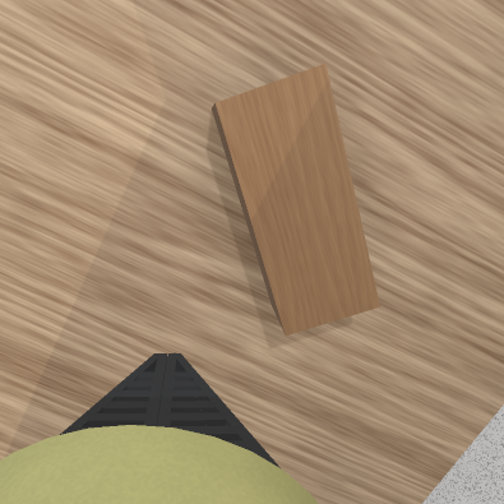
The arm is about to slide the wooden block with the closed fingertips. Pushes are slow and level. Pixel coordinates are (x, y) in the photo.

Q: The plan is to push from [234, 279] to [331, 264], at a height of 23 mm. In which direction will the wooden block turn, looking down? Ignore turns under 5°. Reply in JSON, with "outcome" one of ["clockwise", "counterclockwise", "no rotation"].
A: {"outcome": "counterclockwise"}
